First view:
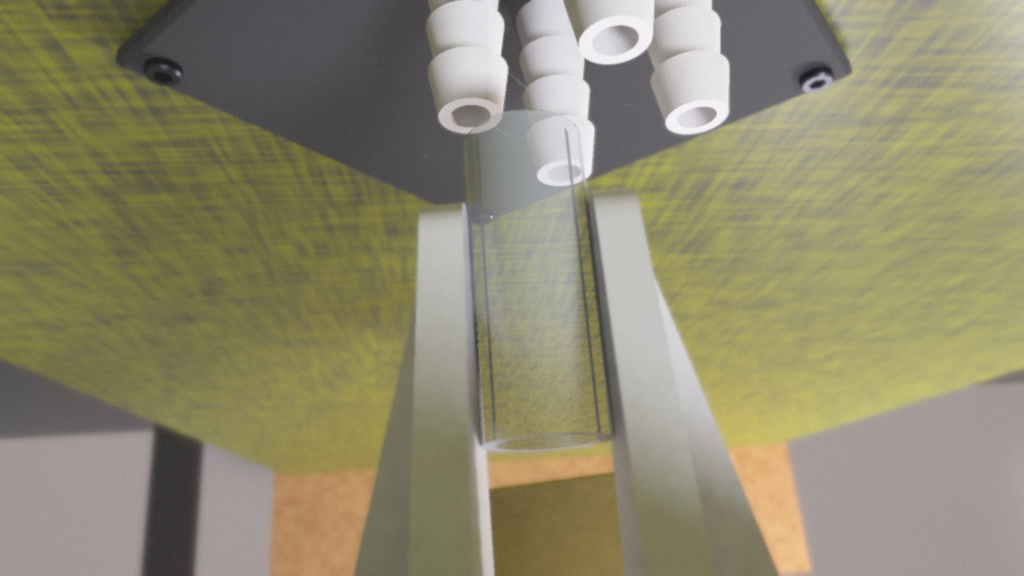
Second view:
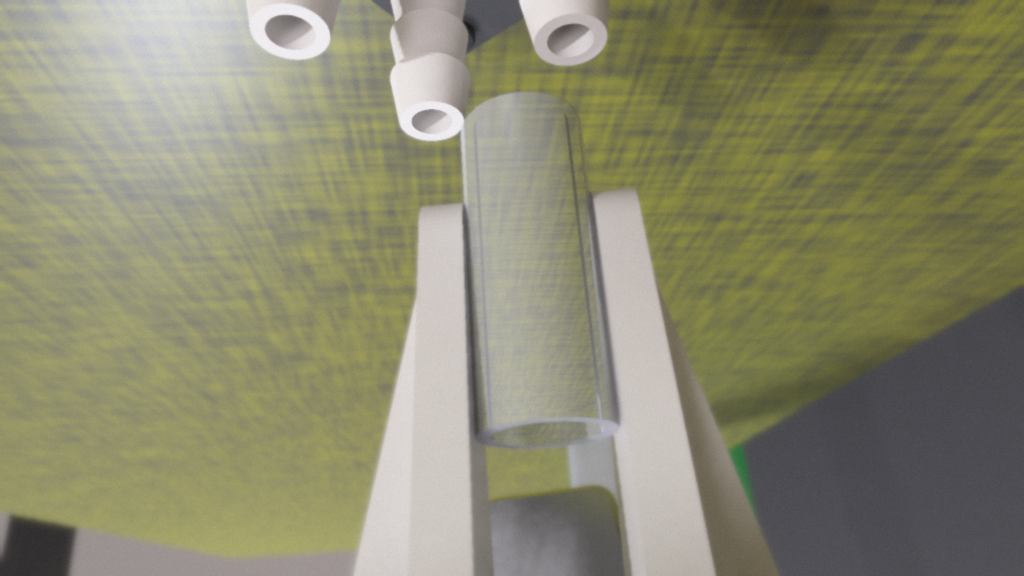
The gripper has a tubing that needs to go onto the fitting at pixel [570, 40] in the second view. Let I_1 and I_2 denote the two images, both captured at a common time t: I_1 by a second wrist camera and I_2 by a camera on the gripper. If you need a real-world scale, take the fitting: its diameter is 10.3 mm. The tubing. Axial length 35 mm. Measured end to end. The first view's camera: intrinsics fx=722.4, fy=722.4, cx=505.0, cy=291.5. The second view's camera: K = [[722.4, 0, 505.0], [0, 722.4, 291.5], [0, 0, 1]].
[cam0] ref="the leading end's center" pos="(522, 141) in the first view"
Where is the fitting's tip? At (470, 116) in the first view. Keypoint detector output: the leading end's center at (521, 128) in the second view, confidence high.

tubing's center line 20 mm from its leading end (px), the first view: (536, 304)
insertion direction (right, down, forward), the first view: [-0.07, -0.94, 0.33]
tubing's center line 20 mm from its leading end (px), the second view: (534, 291)
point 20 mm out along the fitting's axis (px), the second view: (590, 198)
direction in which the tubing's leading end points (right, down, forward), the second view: [-0.06, -0.92, 0.39]
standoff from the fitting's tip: 7.3 mm
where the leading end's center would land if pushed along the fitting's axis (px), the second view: (516, 77)
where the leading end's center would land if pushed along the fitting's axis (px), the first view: (517, 87)
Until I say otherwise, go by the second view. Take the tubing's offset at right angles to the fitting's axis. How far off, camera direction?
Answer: 4.8 mm too far from the camera.
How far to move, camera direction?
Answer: 4.8 mm toward the camera.
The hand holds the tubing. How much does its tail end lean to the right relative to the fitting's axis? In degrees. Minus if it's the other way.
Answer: 0
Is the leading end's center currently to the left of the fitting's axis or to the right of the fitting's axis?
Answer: left
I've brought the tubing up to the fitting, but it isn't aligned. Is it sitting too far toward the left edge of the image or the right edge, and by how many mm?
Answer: The left edge, 6.5 mm
